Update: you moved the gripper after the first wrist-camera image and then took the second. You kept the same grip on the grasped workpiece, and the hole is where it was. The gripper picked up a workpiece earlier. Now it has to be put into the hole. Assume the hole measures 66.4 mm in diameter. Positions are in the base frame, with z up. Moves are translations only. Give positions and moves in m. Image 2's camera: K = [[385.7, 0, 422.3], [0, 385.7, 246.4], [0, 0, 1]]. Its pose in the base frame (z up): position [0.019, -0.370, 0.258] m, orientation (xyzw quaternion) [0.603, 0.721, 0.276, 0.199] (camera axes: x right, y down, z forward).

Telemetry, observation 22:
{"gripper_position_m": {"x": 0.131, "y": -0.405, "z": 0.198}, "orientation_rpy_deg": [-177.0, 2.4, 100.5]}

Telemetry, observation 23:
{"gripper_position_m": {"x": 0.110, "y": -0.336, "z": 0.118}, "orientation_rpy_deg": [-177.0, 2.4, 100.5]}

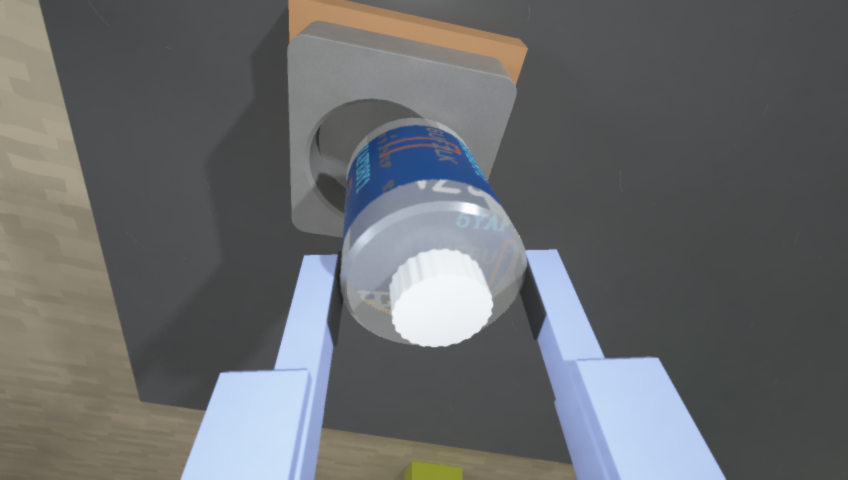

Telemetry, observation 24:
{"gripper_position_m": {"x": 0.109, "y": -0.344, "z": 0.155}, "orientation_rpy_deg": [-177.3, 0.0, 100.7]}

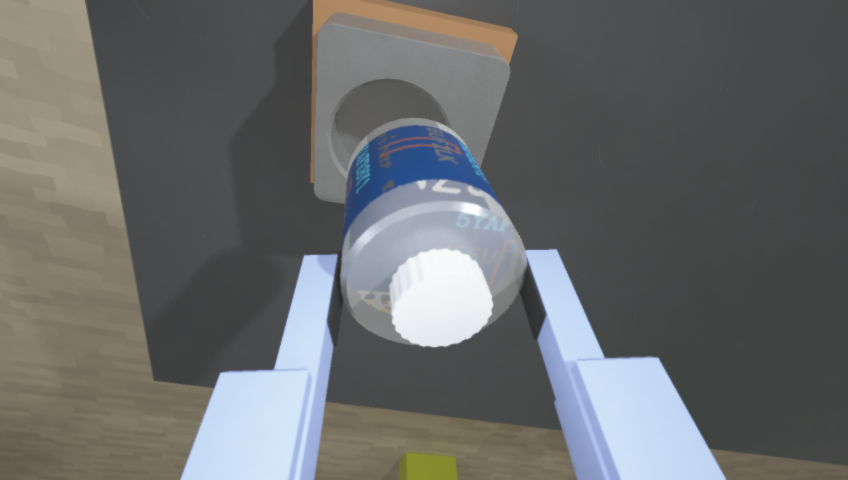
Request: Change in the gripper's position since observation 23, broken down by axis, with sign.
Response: {"x": -0.001, "y": -0.008, "z": 0.037}

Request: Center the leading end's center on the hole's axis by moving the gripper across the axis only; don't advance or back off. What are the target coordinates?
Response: {"x": 0.110, "y": -0.355, "z": 0.155}

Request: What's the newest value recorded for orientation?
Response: [-177.3, 0.0, 100.7]
